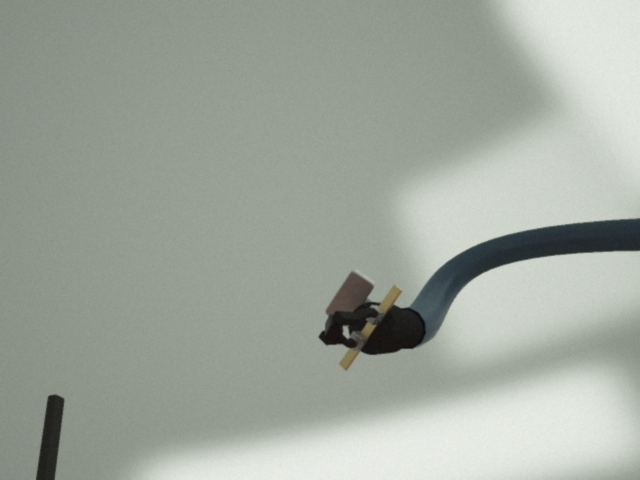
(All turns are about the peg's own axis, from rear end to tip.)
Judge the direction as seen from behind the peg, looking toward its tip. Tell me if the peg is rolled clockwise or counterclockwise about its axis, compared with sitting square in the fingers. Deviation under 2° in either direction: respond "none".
Clockwise

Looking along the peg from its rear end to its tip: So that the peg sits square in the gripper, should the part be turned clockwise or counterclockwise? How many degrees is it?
10° counterclockwise

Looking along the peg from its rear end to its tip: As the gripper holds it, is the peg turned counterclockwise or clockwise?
Clockwise
